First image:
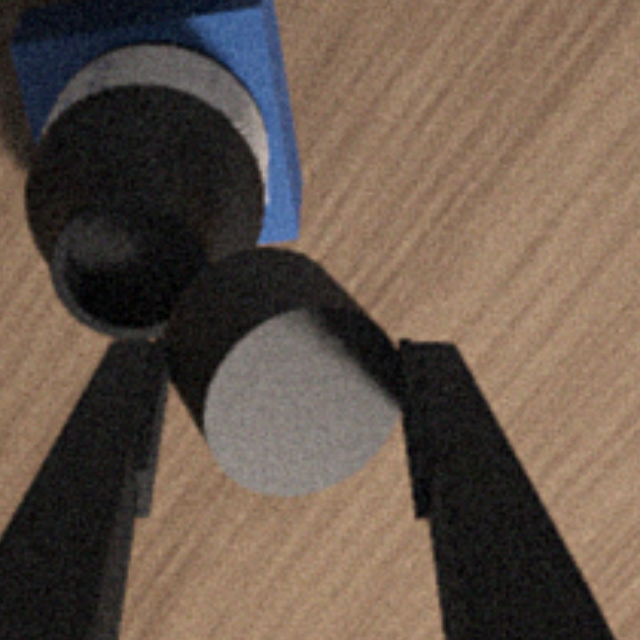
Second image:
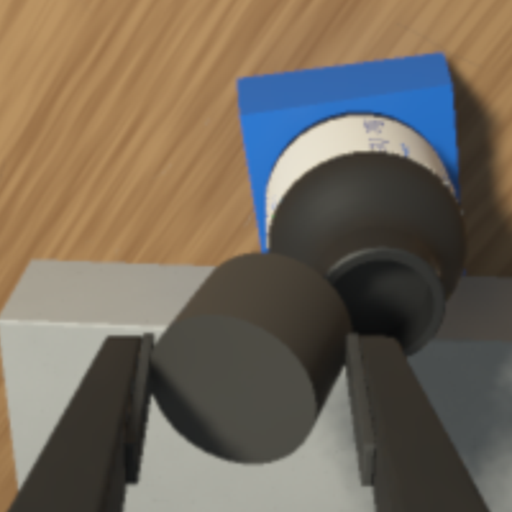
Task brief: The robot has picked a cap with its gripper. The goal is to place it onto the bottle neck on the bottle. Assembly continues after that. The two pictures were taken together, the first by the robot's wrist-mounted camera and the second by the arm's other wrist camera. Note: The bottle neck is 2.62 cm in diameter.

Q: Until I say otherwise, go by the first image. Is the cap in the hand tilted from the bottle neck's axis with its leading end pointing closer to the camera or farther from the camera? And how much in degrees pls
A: farther, 6°
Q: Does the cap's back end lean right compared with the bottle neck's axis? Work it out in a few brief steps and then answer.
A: Leading end at x=255, y=336
20 mm back along its center line: x=300, y=395
If it were straight, that would be at x=252, y=406
The difference has a component of 45.7 px right
At about 7.04 px/mm, that's 45.7 / 7.04 = 6.5 mm
Its back end leans asin(6.5 / 20) = 19° that way, so its leading end points left
Answer: yes
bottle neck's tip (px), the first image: x=128, y=272
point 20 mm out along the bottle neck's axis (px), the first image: x=114, y=332
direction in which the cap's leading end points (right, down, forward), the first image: [-0.33, -0.40, 0.86]
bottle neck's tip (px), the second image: x=379, y=308
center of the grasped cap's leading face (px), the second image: x=273, y=324
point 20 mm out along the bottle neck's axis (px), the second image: x=390, y=361
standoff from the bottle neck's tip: 13.8 mm
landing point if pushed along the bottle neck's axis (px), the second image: x=272, y=289
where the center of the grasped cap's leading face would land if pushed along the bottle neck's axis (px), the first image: x=257, y=295
